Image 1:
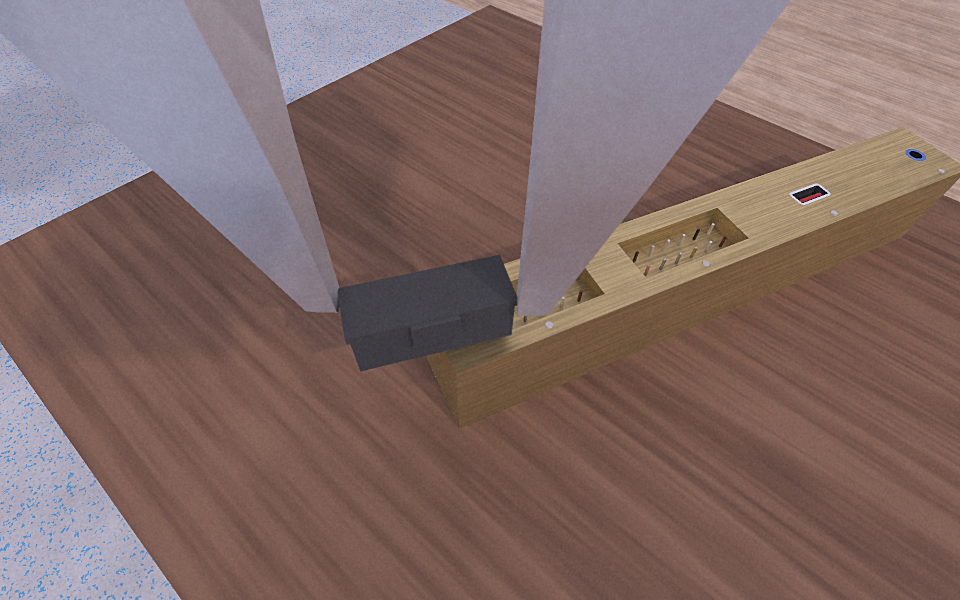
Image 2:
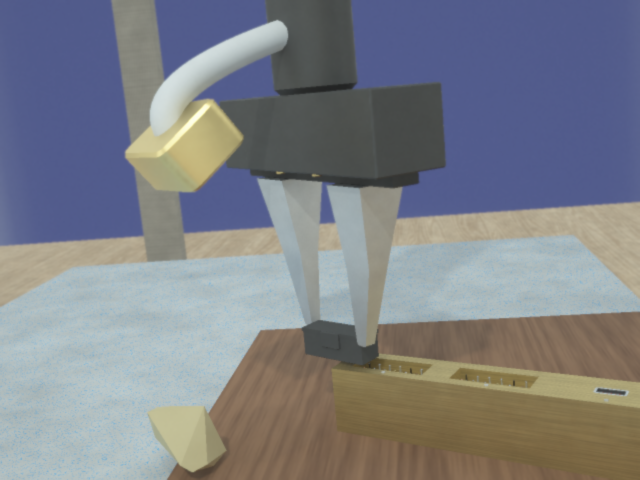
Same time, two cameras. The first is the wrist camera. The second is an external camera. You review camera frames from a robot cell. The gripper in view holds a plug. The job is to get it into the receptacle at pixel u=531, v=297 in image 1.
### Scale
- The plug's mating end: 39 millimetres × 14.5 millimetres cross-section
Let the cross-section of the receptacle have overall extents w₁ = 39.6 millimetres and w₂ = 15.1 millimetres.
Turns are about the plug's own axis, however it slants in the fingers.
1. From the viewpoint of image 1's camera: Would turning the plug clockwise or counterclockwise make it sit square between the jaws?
clockwise
